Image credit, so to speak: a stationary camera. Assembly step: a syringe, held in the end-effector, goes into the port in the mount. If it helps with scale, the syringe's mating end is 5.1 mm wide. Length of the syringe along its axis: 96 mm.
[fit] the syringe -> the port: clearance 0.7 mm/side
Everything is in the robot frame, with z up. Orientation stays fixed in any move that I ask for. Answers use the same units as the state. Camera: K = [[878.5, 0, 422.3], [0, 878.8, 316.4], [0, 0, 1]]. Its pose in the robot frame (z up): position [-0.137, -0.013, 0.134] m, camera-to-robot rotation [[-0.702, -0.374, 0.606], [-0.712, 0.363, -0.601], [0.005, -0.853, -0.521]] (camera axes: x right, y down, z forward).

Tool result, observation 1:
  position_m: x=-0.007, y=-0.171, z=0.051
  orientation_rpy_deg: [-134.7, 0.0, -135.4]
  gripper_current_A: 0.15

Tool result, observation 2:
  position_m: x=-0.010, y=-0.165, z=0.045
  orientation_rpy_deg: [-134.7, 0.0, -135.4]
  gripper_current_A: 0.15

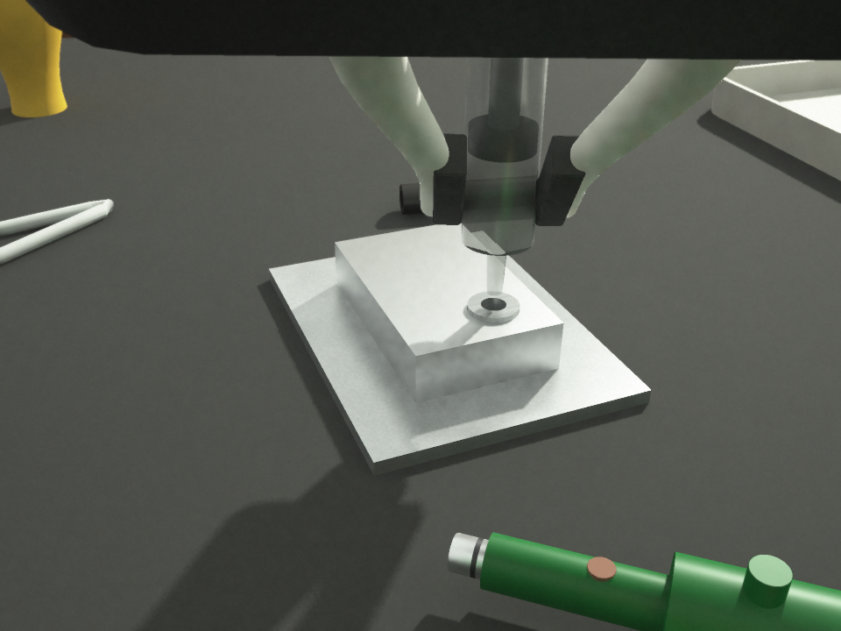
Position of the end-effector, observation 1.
x=-0.007, y=-0.171, z=0.051
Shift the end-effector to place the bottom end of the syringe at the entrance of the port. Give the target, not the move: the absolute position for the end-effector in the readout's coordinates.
x=-0.010, y=-0.165, z=0.041
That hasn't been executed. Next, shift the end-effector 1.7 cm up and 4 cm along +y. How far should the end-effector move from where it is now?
x=0.000, y=0.040, z=0.017
